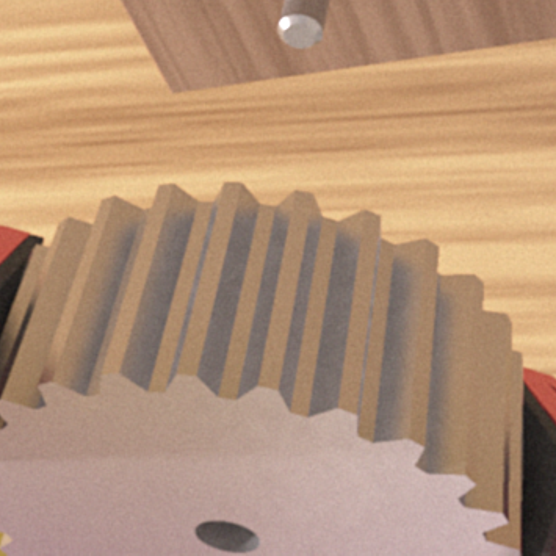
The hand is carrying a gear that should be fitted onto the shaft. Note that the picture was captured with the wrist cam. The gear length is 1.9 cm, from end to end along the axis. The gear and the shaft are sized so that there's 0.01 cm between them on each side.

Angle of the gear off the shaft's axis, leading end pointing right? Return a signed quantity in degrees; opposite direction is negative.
-0.3
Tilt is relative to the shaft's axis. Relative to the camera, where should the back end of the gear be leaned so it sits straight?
Away from the camera
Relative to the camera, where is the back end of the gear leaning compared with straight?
Toward the camera
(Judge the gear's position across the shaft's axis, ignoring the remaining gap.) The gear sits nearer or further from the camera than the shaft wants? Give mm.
Further, 2.3 mm.
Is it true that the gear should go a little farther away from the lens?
No
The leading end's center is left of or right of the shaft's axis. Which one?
Right
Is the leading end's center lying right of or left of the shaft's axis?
Right
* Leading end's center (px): (262, 353)
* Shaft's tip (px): (299, 36)
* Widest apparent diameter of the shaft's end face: 33 px
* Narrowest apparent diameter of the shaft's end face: 24 px
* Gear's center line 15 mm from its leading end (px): (235, 493)
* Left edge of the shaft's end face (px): (283, 32)
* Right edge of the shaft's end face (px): (315, 39)
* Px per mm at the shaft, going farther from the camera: 6.1
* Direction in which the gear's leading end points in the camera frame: [0.18, -0.71, 0.69]
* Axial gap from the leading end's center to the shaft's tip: 43.1 mm
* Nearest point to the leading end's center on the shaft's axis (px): (232, 334)
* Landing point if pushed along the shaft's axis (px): (323, 54)
